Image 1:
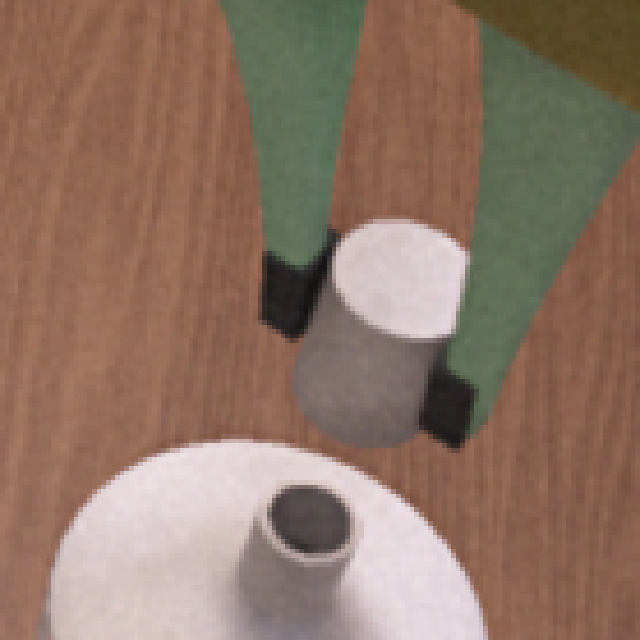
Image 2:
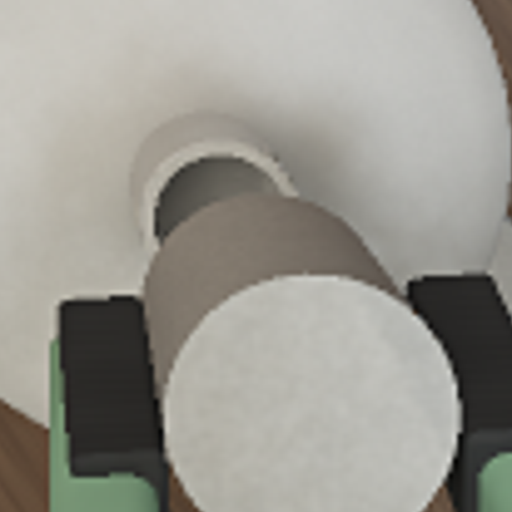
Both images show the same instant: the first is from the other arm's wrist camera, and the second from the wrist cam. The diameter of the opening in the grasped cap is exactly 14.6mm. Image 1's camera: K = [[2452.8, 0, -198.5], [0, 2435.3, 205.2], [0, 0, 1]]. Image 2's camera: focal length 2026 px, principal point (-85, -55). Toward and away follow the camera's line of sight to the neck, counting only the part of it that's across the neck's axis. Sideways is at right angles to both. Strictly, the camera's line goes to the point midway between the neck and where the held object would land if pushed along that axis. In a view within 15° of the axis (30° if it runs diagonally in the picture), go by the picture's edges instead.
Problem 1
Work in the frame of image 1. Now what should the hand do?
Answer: It's lined up and straight, so slide it straight on.
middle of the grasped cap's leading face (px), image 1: (361, 391)
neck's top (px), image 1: (310, 519)
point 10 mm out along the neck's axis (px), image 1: (326, 479)
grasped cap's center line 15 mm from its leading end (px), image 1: (390, 321)
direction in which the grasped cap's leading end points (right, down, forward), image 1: [-0.06, 0.64, 0.77]
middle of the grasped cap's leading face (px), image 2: (262, 312)
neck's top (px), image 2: (220, 220)
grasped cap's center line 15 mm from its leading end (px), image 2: (291, 375)
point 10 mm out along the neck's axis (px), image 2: (232, 247)
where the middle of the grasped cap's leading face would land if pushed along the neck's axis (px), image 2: (220, 220)
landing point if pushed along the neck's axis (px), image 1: (310, 519)
